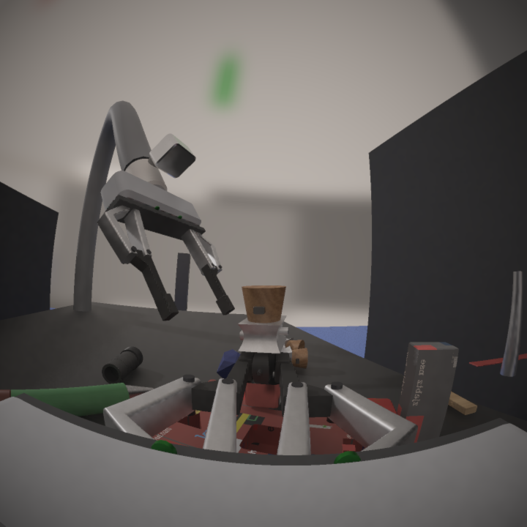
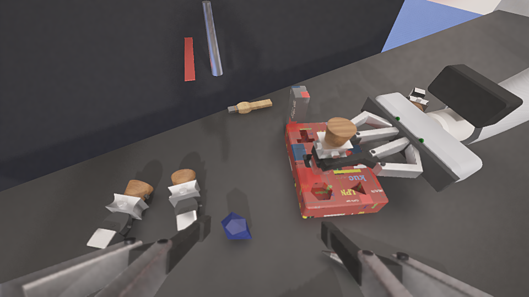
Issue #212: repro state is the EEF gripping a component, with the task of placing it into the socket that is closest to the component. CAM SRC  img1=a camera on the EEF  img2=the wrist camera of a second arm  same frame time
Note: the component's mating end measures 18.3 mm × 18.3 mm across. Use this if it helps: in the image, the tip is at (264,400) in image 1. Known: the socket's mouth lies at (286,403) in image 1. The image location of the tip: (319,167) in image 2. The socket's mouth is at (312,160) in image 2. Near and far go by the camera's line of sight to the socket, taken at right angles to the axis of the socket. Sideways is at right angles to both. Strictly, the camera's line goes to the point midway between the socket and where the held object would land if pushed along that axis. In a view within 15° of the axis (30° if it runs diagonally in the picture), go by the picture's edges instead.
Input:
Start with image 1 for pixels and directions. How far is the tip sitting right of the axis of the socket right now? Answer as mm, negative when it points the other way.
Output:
-12.2
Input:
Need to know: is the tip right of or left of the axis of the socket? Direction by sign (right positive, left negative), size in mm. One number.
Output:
-12.2
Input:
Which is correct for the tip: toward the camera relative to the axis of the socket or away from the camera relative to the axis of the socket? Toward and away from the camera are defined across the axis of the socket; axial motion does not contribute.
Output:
toward
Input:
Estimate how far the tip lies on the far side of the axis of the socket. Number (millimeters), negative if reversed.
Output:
-2.1
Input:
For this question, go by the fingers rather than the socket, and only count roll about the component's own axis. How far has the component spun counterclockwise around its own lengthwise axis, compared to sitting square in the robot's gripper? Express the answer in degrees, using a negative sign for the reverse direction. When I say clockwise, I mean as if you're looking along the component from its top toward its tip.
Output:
-10
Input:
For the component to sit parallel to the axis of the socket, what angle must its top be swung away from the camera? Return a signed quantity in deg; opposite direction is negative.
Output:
3
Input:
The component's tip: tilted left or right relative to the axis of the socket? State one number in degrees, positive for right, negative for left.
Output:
4
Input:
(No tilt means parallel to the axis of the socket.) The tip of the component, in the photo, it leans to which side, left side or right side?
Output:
right
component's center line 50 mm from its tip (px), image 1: (264,312)
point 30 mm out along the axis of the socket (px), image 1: (291,354)
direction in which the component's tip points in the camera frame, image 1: [0.01, 1.00, -0.03]
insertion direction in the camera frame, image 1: [-0.06, 1.00, -0.07]
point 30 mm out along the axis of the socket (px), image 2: (318,142)
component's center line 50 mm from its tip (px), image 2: (336,137)
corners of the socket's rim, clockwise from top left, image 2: (302,154), (318,153), (322,166), (305,168)
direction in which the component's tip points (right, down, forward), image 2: [-0.09, 0.61, 0.79]
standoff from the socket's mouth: 2.5 mm
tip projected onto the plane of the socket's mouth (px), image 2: (318,168)
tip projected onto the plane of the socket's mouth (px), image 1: (264,403)
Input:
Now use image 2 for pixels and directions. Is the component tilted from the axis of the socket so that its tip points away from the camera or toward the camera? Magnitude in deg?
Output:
away, 1 deg
